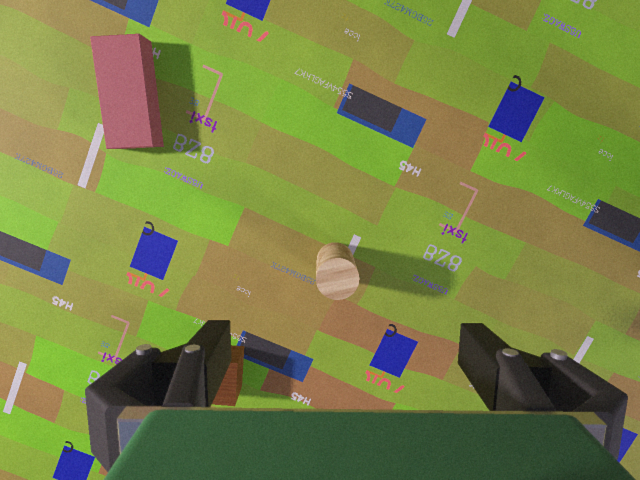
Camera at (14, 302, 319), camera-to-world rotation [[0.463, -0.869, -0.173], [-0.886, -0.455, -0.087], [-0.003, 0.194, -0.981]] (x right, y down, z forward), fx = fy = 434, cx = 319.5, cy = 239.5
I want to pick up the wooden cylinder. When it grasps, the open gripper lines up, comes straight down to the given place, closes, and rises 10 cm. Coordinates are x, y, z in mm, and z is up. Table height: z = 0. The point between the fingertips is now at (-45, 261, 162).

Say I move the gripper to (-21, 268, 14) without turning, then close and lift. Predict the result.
The fingers miss it, and close on air.

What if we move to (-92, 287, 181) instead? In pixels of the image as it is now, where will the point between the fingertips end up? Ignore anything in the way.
(220, 443)

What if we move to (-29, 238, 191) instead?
(435, 371)

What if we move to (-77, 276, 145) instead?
(277, 371)

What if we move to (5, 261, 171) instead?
(414, 234)

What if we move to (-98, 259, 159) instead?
(288, 446)

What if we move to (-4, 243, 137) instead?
(423, 256)

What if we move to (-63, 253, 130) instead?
(338, 352)

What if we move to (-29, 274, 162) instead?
(332, 292)
